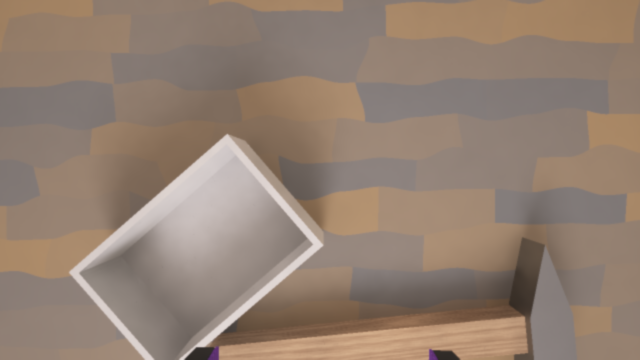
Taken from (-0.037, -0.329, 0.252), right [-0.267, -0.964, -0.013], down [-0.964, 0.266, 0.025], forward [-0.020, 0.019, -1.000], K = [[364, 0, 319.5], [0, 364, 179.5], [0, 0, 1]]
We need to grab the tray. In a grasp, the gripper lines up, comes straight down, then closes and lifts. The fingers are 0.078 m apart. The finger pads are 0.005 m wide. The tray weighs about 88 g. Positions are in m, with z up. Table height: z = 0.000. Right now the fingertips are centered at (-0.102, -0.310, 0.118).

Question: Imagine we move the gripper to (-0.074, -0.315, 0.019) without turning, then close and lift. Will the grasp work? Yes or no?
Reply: Yes

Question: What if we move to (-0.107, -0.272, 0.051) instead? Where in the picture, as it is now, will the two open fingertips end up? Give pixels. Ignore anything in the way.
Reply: (190, 319) and (330, 320)

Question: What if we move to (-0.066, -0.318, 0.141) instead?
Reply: (187, 272) and (442, 275)

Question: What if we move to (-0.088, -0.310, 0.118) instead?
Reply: (208, 317) and (418, 319)

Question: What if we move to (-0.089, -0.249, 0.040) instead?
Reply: (151, 292) and (284, 294)
